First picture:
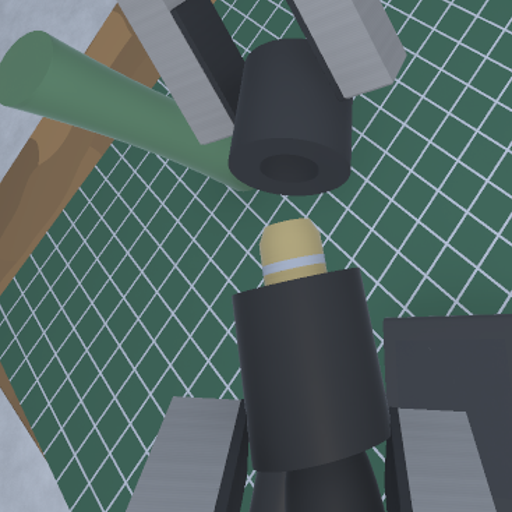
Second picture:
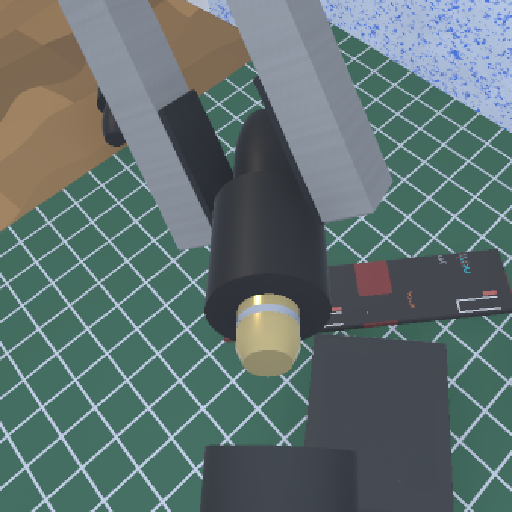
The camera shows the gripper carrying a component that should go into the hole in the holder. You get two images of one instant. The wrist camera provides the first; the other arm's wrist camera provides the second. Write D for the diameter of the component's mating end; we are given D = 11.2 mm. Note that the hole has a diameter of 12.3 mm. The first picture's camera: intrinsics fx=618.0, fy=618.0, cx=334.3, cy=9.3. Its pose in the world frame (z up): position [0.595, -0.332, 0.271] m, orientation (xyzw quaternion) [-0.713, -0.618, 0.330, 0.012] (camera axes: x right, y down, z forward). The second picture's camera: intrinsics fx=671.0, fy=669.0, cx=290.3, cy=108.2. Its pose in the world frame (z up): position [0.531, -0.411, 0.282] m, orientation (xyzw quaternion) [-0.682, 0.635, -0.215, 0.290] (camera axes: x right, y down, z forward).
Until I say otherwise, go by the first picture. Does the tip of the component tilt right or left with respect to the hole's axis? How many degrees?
15.2° left
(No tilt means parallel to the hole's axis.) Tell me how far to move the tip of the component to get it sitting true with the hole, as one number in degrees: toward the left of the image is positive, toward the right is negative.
-15.2°
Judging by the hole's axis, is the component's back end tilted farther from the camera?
yes
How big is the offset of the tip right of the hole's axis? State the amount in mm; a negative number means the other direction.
+1
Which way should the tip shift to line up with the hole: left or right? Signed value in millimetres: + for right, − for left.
-1
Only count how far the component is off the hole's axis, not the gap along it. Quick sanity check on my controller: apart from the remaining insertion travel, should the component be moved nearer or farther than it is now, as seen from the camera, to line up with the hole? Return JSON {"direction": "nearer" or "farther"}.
{"direction": "farther"}
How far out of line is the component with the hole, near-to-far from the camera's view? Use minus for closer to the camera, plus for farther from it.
-4 mm
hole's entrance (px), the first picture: (289, 169)
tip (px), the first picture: (287, 223)
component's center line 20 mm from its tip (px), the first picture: (306, 344)
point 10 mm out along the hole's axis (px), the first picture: (284, 217)
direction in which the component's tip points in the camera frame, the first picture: [-0.20, -0.89, 0.42]
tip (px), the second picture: (268, 363)
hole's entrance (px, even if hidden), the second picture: (281, 449)
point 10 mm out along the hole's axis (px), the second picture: (284, 384)
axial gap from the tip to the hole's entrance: 13 mm
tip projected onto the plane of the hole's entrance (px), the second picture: (264, 448)
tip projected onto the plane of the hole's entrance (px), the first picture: (293, 160)
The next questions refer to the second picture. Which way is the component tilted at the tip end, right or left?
Right
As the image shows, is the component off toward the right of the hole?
No
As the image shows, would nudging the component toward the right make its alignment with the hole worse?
No
